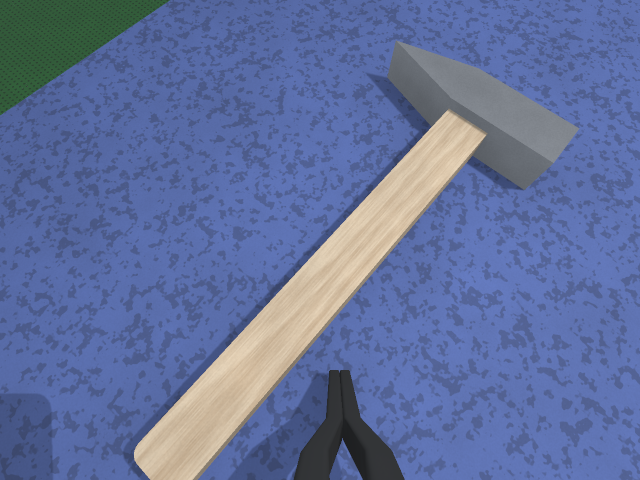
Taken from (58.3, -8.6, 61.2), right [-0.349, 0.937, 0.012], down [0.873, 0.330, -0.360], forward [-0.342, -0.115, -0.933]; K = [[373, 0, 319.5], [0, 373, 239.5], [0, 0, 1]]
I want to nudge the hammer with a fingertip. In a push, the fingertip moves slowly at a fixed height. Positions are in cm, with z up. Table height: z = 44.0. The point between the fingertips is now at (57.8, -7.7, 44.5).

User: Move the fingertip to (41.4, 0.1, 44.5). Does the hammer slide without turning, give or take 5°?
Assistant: No.

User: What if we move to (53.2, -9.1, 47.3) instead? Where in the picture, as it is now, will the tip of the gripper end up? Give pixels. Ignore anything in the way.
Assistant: (349, 249)

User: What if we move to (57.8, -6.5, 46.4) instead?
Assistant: (374, 394)
